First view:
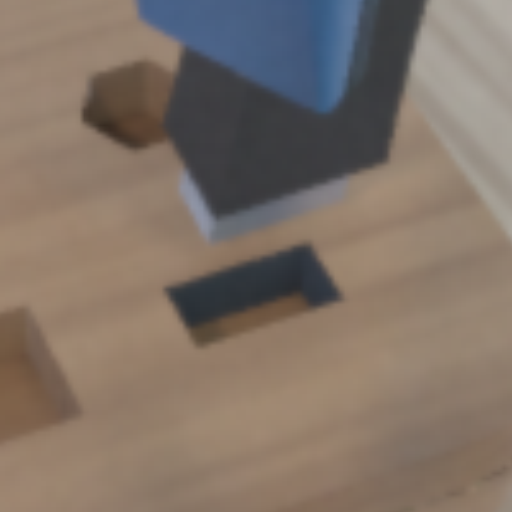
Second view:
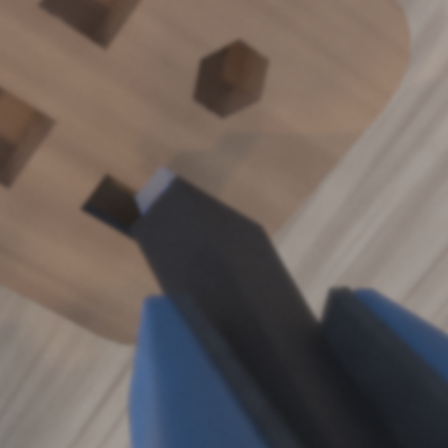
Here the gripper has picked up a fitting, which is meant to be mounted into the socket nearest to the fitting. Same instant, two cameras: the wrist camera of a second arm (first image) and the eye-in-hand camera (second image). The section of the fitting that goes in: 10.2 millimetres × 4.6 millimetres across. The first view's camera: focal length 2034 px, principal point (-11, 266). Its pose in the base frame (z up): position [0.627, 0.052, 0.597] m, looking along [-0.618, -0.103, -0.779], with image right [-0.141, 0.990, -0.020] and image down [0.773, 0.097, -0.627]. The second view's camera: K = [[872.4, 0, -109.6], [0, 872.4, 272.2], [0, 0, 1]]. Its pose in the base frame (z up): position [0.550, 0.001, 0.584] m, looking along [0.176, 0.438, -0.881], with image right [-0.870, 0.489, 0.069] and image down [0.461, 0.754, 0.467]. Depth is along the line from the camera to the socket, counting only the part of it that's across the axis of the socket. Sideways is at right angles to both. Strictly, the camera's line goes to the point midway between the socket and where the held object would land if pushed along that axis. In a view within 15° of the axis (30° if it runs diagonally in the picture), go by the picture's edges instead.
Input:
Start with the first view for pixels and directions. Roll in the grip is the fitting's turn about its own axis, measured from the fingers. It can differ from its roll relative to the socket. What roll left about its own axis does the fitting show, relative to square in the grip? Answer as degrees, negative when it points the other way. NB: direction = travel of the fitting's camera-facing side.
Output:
30.5
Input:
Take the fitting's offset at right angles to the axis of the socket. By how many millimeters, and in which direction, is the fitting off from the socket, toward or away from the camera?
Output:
5.7 mm away from the camera
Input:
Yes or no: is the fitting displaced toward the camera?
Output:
No
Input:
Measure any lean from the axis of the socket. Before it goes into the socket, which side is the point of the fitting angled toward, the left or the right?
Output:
It's angled toward the left.
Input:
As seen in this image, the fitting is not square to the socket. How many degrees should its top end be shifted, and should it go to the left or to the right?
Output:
3.8 degrees, to the left
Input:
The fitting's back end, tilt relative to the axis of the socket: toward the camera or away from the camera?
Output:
toward
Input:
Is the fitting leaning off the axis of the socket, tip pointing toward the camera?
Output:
no
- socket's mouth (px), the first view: (253, 293)
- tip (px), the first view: (260, 198)
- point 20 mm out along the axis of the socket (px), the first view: (281, 89)
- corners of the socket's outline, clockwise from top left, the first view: (163, 288), (308, 241), (345, 299), (196, 348)
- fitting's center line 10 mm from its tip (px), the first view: (282, 111)
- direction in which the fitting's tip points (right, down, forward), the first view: [-0.02, 0.53, 0.85]
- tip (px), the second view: (180, 199)
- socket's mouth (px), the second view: (127, 212)
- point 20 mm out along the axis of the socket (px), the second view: (187, 291)
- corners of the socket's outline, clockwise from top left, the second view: (106, 173), (175, 214), (148, 249), (79, 209)
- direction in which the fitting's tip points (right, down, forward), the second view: [0.00, -0.56, 0.83]
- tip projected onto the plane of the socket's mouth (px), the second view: (170, 188)
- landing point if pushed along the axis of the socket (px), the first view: (256, 229)
